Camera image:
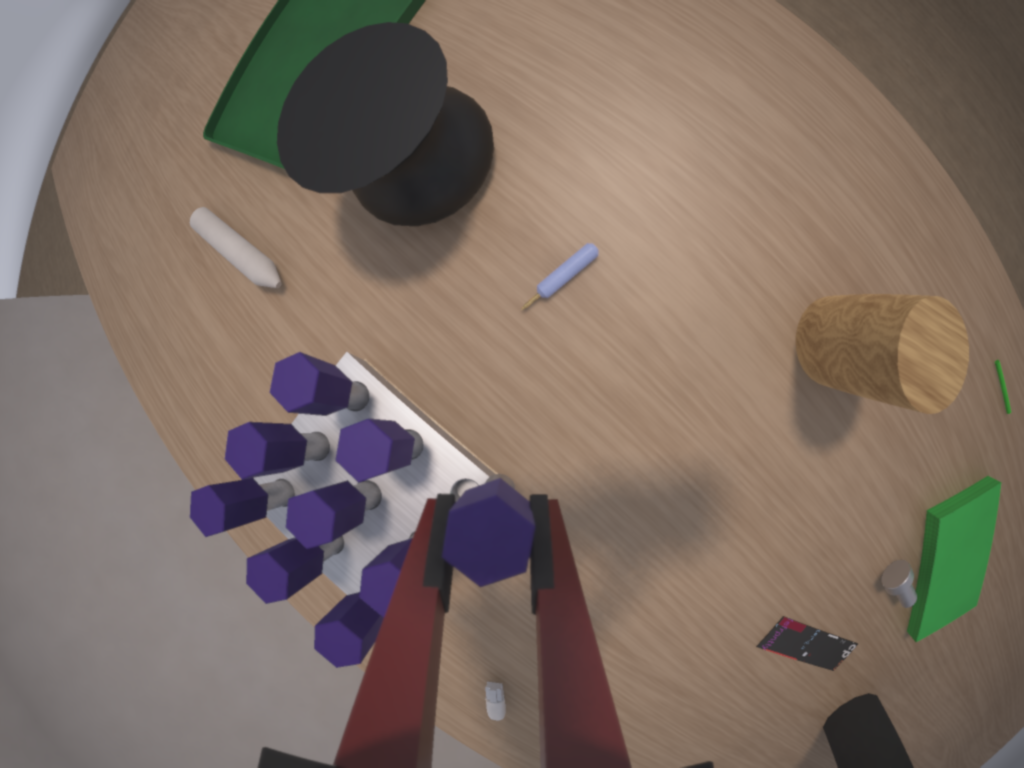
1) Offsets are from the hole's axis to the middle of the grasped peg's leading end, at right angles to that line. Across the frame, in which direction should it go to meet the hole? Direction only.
left

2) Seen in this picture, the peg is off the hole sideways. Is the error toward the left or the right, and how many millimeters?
Toward the right, 17 mm

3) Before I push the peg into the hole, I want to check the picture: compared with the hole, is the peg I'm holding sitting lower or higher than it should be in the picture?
higher

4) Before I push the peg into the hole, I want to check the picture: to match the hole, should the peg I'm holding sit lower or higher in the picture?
lower

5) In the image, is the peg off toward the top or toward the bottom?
Top
